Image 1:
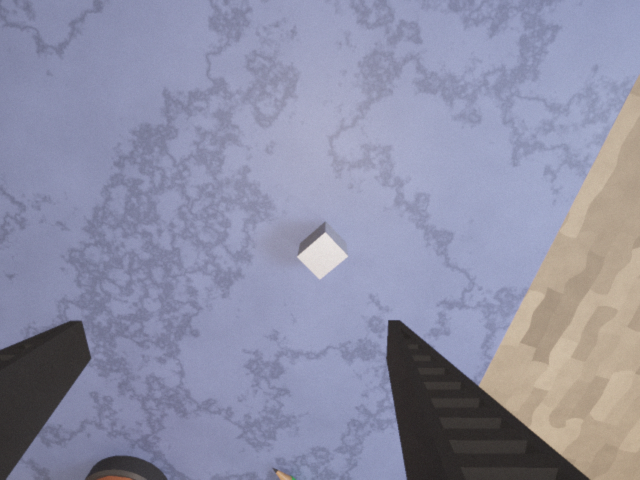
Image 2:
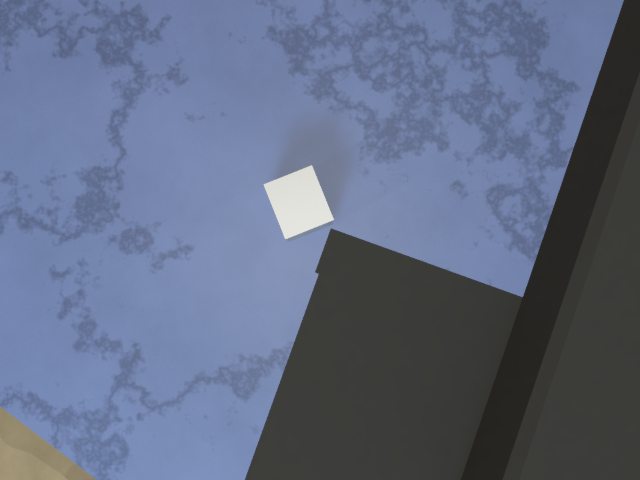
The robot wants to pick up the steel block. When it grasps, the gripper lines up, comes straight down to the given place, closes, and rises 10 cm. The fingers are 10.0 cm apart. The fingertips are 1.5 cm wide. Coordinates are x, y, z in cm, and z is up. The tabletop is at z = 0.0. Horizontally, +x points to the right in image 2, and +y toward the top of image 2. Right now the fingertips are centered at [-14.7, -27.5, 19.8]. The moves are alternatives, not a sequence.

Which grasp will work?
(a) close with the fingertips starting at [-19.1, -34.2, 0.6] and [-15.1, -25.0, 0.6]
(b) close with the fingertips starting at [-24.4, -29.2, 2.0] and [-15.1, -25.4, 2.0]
(b)

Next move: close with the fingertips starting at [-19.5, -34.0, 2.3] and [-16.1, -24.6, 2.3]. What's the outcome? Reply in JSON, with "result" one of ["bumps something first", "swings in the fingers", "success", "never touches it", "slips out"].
{"result": "slips out"}

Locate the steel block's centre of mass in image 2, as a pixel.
[299, 205]

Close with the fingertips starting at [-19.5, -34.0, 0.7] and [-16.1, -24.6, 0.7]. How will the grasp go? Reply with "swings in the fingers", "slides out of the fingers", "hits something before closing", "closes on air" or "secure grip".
slides out of the fingers

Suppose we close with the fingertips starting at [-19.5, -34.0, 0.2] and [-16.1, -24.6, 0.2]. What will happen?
It slips out as the fingers close.
